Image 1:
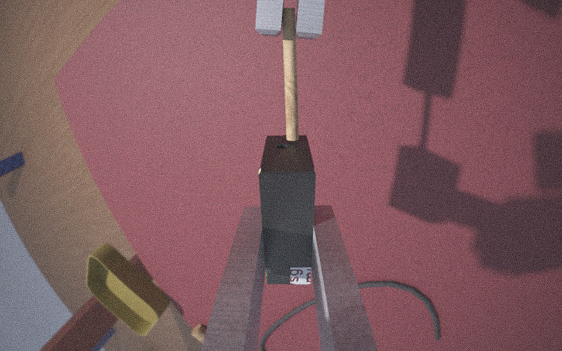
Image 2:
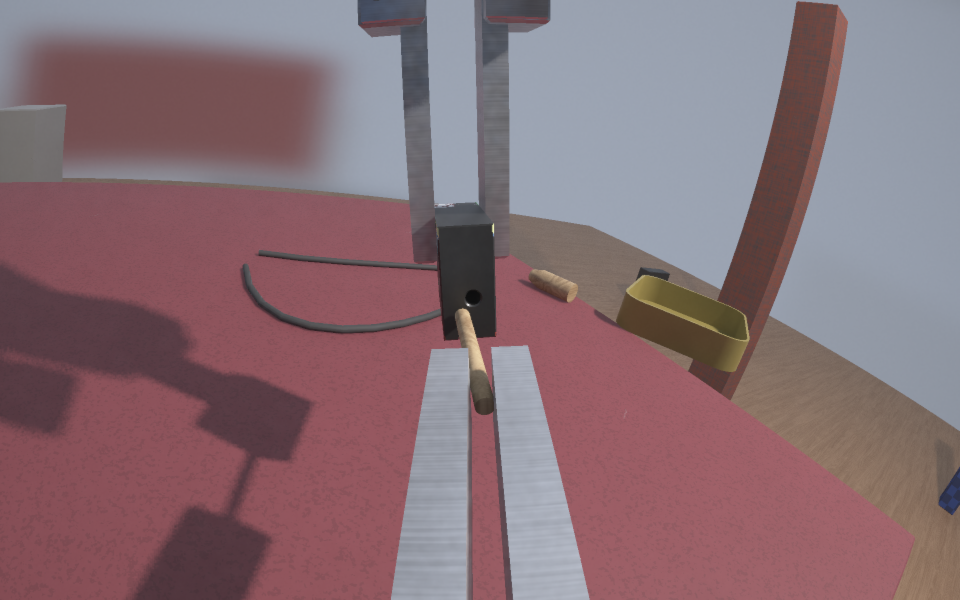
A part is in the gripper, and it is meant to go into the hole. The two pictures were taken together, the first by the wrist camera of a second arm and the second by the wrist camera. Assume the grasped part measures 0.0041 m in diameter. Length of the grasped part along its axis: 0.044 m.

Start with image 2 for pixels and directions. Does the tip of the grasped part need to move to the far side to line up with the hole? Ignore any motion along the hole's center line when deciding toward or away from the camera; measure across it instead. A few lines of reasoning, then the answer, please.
Image 2: leading end at [462, 315], hole at [473, 298]
Image 1: leading end at [292, 139], hole at [283, 146]
Let g be the gap along the axis, d the offset away from image 2's camera, and s the offset to the right in image 2
s ≈ -4.1 mm
In image 2 it looks 3.7 mm out along the axis: 0.35 g + 0.94 d + 0.04 s = 3.7
In image 1 it looks 2.4 mm out along the axis: 0.94 g + 0.33 d - 0.06 s = 2.4
Solving: g = 1.0 mm, d = 3.7 mm
Final answer: no
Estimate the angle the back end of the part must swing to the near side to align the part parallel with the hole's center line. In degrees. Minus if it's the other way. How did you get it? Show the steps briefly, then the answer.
If it were straight, the part would be seen about 22° from end-on
It's seen about 24° from end-on
Its back end leans 24 - 22 = 2° to the far side, so its leading end points to the near side
Final answer: 2
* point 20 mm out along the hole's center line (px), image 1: [281, 85]
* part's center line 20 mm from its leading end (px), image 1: [290, 80]
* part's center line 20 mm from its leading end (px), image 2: [470, 348]
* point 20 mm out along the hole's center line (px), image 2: [481, 326]
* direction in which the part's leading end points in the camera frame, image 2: [-0.13, -0.37, 0.92]
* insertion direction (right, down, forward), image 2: [-0.12, -0.33, 0.94]
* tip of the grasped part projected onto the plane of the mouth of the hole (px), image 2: [461, 314]
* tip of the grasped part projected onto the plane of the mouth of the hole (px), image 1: [292, 141]
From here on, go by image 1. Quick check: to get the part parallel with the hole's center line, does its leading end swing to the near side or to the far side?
far side
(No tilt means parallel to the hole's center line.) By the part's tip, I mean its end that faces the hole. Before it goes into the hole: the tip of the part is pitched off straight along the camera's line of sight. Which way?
Toward the lens
